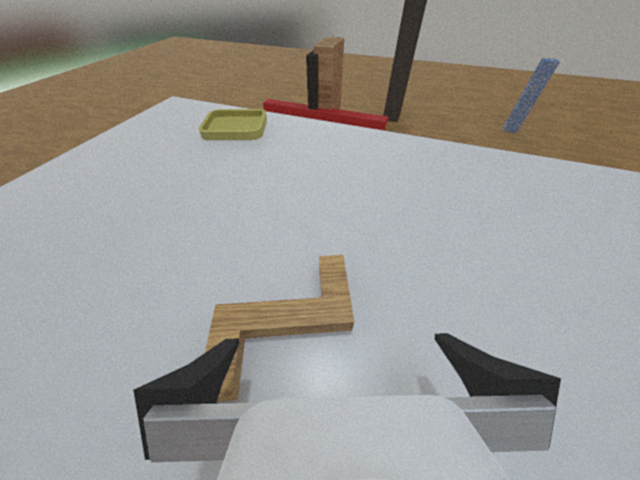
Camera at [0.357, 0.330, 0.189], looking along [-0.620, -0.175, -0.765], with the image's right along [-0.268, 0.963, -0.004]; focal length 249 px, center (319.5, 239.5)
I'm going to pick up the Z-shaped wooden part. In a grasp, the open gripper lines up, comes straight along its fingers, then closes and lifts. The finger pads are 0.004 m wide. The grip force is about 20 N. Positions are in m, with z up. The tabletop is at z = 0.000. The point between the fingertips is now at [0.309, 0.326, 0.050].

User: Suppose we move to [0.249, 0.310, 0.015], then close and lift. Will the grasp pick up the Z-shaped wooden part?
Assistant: Yes

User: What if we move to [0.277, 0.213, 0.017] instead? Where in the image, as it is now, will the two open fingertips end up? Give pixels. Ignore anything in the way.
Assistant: [142, 276] and [274, 273]

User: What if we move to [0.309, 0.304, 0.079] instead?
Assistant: [180, 307] and [406, 302]

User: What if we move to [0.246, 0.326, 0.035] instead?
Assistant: [284, 263] and [426, 260]

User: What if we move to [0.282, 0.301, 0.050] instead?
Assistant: [223, 286] and [392, 283]
